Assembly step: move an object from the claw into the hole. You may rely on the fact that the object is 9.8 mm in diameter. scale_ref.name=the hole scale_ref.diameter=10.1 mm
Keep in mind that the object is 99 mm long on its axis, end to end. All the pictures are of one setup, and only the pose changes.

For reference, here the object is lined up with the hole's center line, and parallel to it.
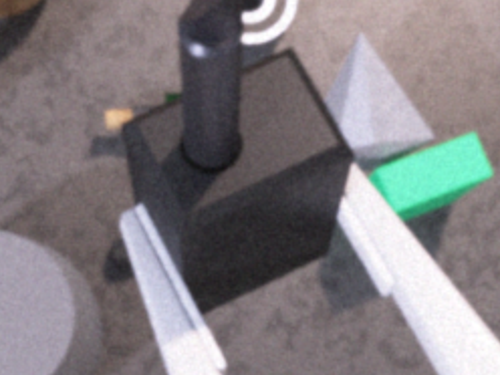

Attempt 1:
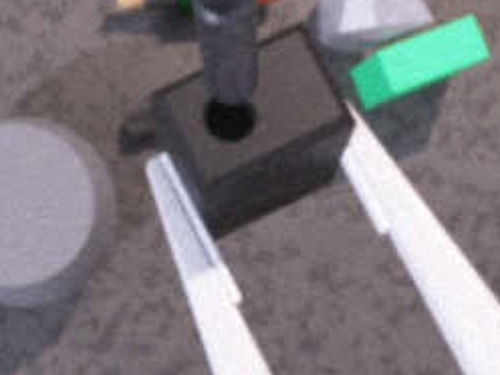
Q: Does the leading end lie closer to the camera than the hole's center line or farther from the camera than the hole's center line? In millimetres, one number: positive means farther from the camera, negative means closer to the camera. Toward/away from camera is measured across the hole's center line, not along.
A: 0.0
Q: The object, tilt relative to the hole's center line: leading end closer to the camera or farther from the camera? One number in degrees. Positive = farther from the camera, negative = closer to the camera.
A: 0
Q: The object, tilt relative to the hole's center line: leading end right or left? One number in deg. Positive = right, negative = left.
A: 2
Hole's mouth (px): (229, 115)

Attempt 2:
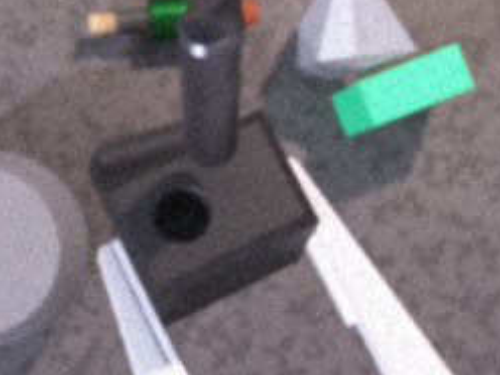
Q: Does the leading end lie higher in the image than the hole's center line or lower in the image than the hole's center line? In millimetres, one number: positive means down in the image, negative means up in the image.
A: -11.0
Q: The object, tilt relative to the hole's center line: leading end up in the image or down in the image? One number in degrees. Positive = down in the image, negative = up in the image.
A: 10
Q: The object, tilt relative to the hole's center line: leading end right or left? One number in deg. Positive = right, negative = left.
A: 0
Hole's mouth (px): (182, 214)

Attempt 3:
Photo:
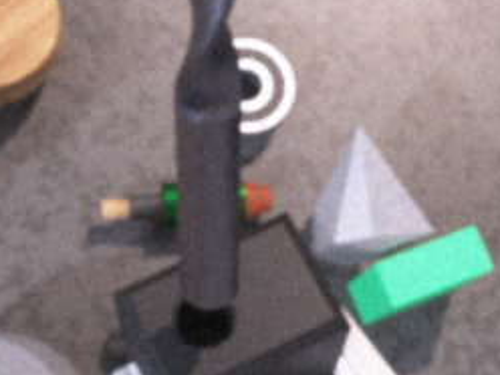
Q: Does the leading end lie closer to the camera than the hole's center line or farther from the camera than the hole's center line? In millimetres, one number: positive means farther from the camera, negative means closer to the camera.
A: 1.5
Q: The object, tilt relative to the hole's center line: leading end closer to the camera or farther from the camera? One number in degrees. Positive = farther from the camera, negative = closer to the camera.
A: -20
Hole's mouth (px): (204, 318)

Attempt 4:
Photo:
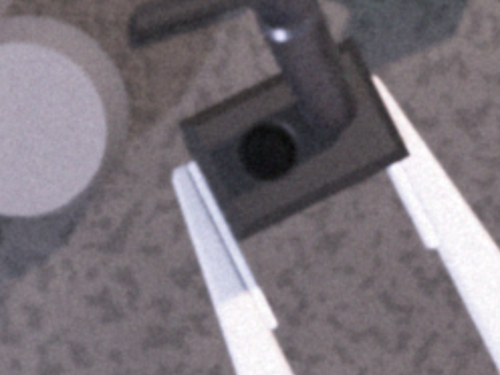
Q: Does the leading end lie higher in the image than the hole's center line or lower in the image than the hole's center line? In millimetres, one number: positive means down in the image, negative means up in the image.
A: -7.1
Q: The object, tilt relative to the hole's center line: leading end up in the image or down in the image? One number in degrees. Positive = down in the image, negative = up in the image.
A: 14
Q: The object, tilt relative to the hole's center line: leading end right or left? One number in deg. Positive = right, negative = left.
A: 14
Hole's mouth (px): (269, 150)

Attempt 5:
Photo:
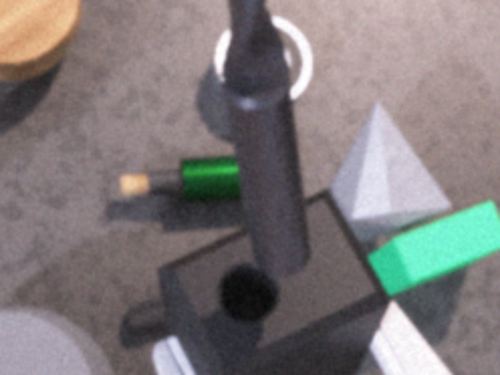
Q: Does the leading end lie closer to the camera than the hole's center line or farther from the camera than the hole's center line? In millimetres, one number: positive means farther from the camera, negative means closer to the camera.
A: 3.2
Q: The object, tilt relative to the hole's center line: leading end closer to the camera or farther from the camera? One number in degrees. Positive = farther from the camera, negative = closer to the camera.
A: -16
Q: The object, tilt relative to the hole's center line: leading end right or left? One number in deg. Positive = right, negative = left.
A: 10
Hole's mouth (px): (248, 292)

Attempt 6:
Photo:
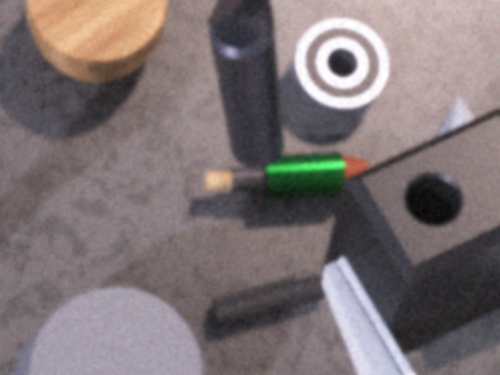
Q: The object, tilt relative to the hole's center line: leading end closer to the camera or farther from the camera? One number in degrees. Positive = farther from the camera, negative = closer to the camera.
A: 4
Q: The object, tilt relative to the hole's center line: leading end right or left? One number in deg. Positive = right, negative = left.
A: 4
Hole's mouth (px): (433, 199)

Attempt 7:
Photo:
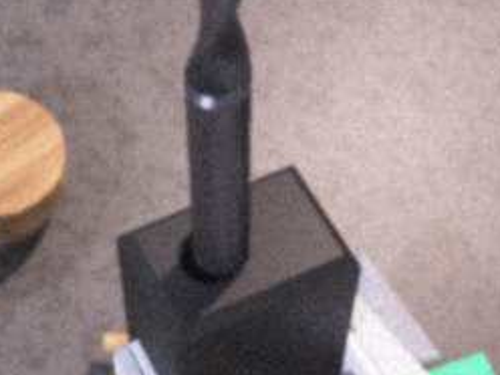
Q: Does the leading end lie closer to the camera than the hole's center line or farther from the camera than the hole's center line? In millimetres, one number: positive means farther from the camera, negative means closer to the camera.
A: -0.1
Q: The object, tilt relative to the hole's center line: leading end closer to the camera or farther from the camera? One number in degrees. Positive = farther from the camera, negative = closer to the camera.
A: -2
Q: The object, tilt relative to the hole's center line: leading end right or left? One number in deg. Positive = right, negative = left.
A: 1
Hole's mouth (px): (210, 255)
